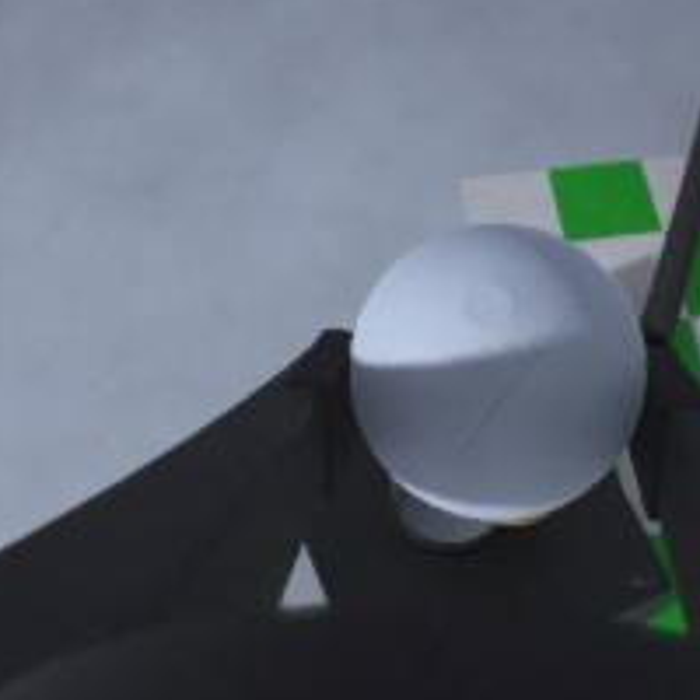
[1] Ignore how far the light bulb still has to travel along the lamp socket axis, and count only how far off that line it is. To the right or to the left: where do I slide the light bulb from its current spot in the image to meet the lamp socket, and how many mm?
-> To the left, 14 mm
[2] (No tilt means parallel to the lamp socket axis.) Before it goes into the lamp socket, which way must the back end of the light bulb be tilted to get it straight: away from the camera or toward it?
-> The back end must be tilted 5° away from the camera.
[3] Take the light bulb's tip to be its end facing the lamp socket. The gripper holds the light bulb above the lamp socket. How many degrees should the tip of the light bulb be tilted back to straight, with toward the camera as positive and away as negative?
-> +5°
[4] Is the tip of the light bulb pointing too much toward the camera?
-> No
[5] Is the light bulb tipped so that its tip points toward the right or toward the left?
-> Its tip points toward the right.
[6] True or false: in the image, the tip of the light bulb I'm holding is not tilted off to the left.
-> True
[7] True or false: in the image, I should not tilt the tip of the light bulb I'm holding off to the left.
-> False
